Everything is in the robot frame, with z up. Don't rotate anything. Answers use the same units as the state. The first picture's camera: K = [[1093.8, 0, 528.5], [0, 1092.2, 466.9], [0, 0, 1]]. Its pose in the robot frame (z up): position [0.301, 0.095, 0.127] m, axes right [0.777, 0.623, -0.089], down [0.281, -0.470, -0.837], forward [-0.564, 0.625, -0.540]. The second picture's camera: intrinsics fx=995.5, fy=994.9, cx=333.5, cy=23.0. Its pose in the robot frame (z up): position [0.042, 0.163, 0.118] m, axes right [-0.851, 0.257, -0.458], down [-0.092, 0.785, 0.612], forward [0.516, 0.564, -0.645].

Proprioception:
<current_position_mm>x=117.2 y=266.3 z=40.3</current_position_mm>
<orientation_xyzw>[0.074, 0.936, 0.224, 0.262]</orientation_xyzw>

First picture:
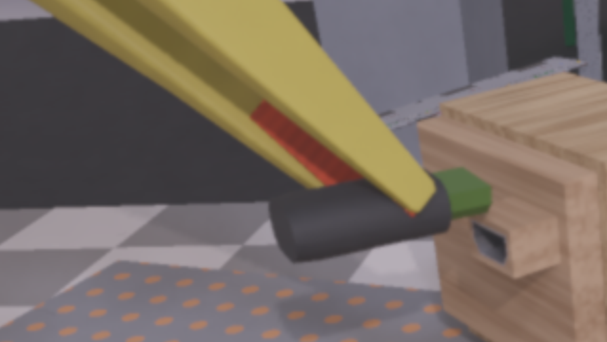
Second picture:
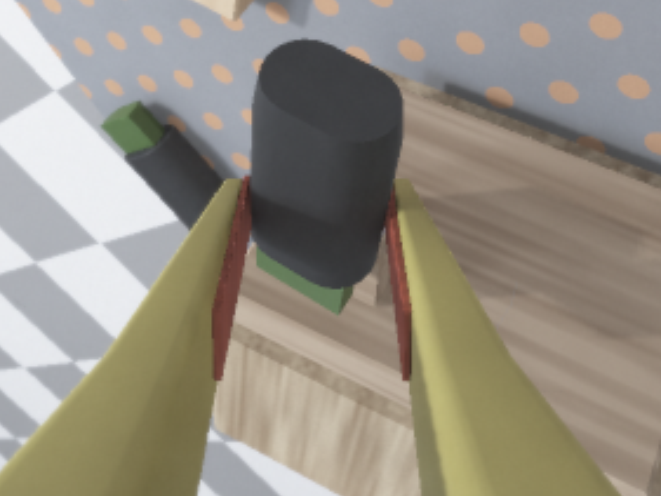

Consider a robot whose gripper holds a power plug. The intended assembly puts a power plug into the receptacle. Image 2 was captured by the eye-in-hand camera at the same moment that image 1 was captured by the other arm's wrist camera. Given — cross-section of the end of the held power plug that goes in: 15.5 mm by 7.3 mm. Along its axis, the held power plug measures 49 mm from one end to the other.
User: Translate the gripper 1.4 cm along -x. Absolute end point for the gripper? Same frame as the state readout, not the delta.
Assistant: x=103.2 y=266.3 z=40.3
